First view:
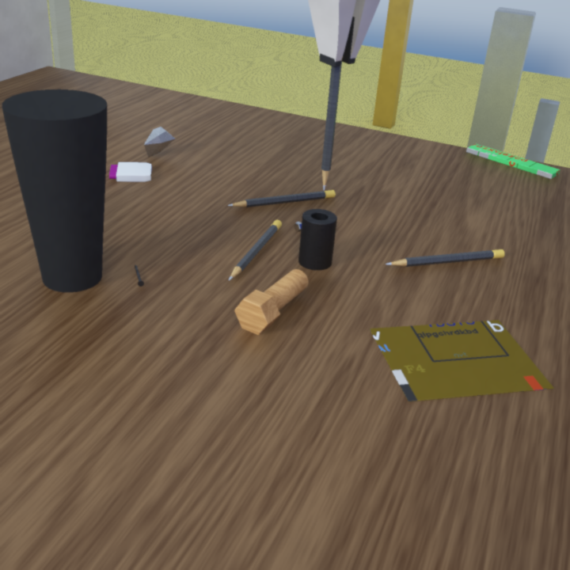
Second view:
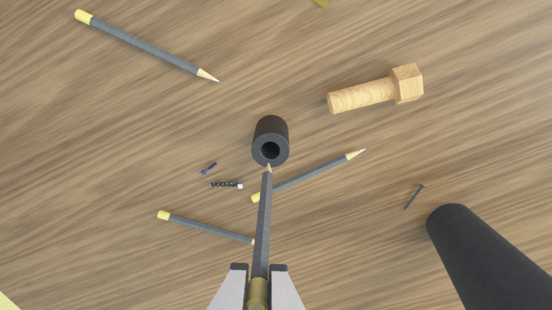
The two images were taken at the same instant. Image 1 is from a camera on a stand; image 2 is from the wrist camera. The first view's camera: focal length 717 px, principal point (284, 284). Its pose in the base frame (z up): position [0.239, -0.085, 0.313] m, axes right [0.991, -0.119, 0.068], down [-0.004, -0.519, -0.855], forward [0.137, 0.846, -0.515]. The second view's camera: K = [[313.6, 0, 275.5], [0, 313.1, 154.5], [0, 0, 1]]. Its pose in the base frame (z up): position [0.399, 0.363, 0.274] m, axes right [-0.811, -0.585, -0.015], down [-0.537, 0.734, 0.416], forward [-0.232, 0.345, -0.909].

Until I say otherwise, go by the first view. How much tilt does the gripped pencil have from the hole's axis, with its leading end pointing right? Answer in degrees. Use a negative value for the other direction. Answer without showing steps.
0
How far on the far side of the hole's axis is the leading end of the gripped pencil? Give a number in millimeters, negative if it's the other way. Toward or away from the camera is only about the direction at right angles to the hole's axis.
-0.5
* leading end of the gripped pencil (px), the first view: (323, 190)
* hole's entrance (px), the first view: (319, 216)
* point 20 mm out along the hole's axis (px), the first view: (322, 194)
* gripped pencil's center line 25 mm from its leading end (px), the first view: (326, 161)
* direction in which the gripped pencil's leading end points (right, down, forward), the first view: [-0.07, 0.86, 0.51]
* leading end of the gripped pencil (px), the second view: (268, 163)
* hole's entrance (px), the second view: (270, 150)
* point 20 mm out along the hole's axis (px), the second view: (269, 162)
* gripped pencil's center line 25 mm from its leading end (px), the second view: (267, 181)
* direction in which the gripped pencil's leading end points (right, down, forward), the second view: [0.02, -0.42, 0.91]
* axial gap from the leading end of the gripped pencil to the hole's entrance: 23.8 mm
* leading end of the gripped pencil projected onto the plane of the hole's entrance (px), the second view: (269, 149)
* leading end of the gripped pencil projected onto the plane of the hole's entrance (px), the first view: (321, 216)
